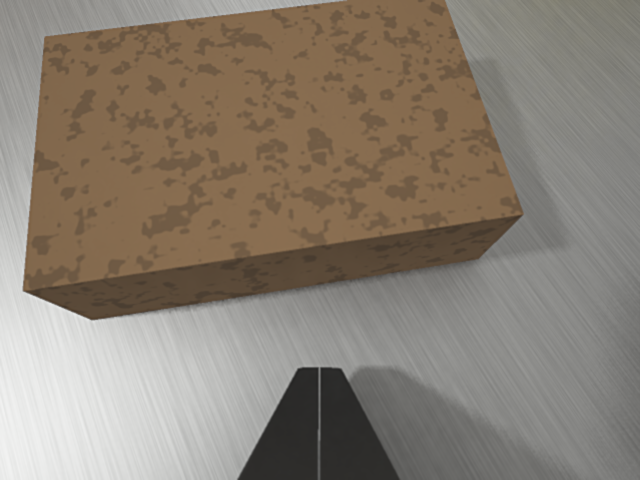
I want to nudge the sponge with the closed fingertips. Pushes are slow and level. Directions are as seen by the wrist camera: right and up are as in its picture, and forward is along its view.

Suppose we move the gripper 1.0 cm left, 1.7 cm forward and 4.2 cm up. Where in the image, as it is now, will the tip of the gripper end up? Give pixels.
[277, 178]

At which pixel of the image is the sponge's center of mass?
[269, 152]

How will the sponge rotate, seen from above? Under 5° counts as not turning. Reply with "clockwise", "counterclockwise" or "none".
none
